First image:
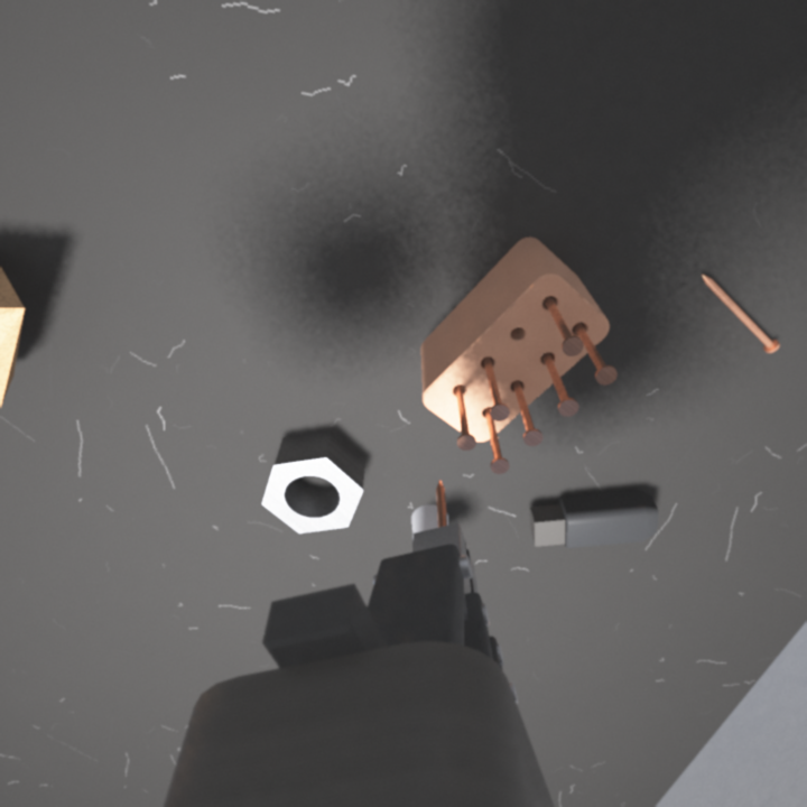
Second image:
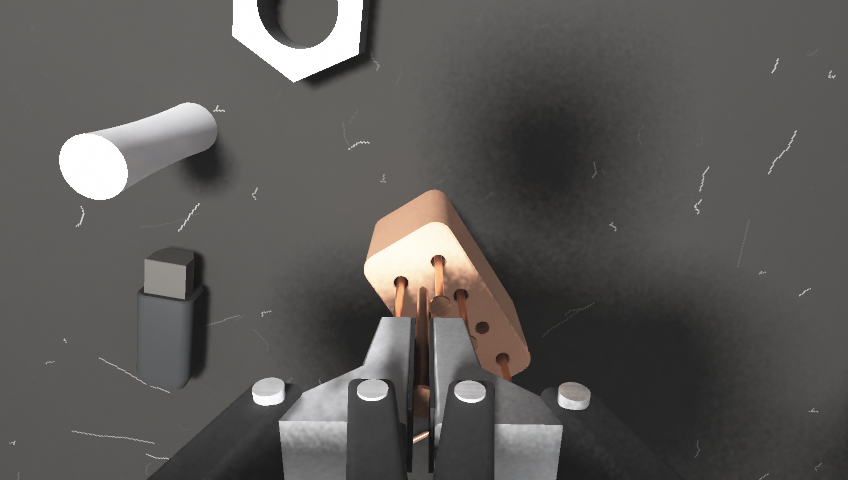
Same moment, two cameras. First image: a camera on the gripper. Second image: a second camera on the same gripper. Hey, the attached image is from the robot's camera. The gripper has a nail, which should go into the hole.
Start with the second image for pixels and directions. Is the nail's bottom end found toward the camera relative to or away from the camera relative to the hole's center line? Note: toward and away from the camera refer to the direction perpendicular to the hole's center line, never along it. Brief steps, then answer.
The second image: tip at [423, 285], hole at [482, 328]
The first image: tip at [440, 480], hole at [518, 334]
Let g be the gap along the axis, d the offset away from the second image's camera, and s the offset to the right in the second image
s ≈ -15.2 mm
In the second image it looks -12.5 mm out along the axis: 0.5 g + 0.86 d + 0.07 s = -12.5
In the first image it looks -35.5 mm across the axis (right is positive): 1.0 d - 0.03 s = -35.5
Solving: g = 39.0 mm, d = -36.0 mm
So: toward
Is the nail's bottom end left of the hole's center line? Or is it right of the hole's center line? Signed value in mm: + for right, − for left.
-15.2
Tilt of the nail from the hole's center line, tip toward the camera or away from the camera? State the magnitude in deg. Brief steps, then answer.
If it were straight, the nail would be seen about 25° from end-on
It's seen about 25° from end-on
Its tail end leans 25 - 25 = 0°
So: 0°
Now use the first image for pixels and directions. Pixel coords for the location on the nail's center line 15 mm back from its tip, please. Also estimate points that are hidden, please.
[441, 516]
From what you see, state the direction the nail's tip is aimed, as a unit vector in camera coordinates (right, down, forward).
[0.02, -0.54, 0.84]
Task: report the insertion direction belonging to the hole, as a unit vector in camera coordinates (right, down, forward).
[0.01, -0.53, 0.85]
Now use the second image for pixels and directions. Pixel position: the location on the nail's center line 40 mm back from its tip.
[421, 381]
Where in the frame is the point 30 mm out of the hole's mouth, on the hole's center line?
[492, 382]
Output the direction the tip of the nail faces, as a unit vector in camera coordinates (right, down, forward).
[0.01, -0.34, 0.94]
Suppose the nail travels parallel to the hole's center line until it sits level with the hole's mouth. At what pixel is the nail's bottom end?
[423, 231]
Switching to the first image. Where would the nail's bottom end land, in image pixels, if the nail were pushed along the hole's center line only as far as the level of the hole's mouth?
[434, 409]
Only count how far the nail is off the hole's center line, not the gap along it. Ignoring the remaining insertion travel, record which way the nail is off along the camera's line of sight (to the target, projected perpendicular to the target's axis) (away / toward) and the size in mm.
Away, 22.3 mm
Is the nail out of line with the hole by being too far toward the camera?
No
